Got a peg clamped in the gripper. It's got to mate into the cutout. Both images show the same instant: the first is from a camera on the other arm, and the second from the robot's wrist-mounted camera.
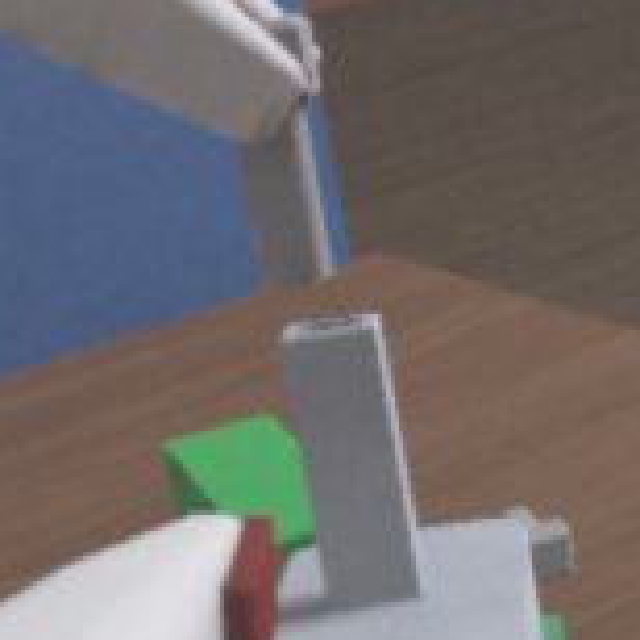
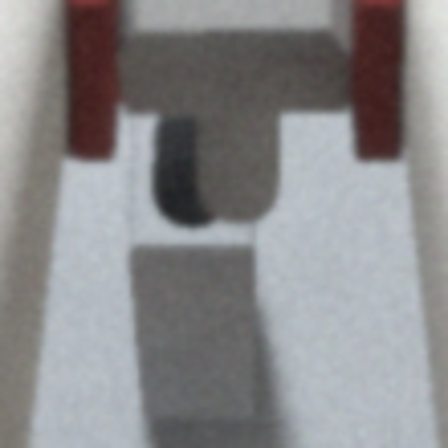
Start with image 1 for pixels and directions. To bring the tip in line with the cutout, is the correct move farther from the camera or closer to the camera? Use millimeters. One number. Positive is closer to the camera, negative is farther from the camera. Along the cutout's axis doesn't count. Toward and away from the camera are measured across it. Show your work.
Image 1: tip at (298, 282), cutout at (328, 325)
Image 2: tip at (239, 161), cutout at (192, 164)
Let g be the gap along the axis, d the offset away from image 1's camera, and s the offset to the right in image 1
s ≈ -2.5 mm
In image 1 it looks 5.2 mm out along the axis: 0.98 g + 0.18 d = 5.2
In image 2 it looks 2.7 mm across the axis (right is positive): -1.0 d - 0.09 s = 2.7
Solving: g = 5.8 mm, d = -2.5 mm
Final answer: -2.5
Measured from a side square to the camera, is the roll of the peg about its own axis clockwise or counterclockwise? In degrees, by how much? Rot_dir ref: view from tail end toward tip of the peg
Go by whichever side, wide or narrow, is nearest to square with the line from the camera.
Clockwise, 8°
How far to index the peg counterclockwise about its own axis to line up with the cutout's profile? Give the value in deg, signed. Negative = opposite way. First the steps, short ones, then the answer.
Across its tip, its midline runs from (263, 287) to (333, 277)
Matched to the cutout, that would run from (263, 287) to (333, 277)
So it's rolled about 0°
Final answer: 0
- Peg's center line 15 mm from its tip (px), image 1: (273, 146)
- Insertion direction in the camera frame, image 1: [0.15, 0.94, 0.31]
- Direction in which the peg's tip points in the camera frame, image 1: [0.15, 0.94, 0.30]
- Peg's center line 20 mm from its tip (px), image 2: (236, 13)
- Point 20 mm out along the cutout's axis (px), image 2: (188, 22)
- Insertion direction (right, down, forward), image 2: [-0.02, 0.44, 0.90]
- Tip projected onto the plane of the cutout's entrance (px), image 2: (239, 198)
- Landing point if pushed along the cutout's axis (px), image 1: (307, 333)
